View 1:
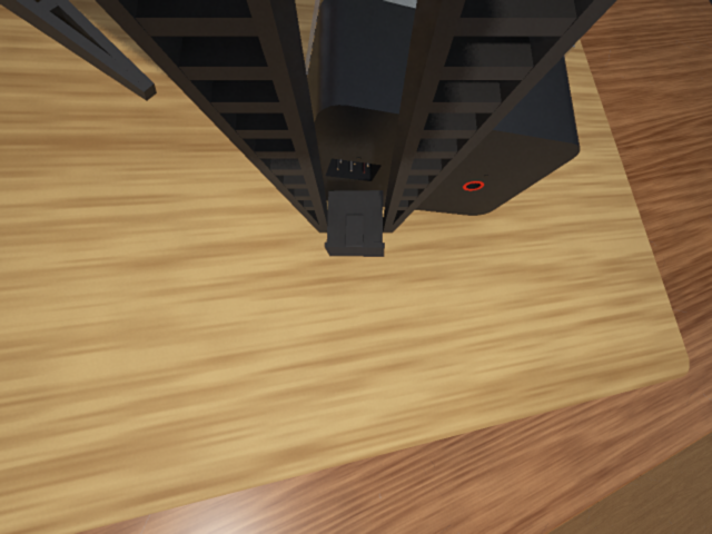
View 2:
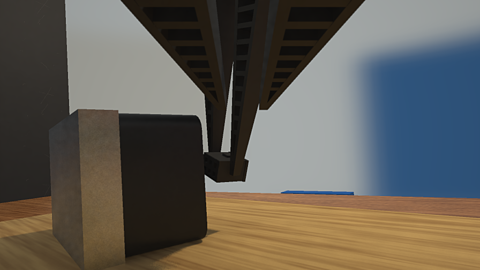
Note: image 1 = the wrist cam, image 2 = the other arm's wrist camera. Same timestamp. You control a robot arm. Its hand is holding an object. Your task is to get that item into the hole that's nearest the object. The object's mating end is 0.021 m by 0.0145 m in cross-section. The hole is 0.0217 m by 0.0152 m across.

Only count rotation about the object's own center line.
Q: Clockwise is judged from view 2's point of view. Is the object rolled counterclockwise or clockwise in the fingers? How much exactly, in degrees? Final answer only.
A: 3.5 deg clockwise

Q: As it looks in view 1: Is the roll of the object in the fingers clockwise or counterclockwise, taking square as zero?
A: Counterclockwise
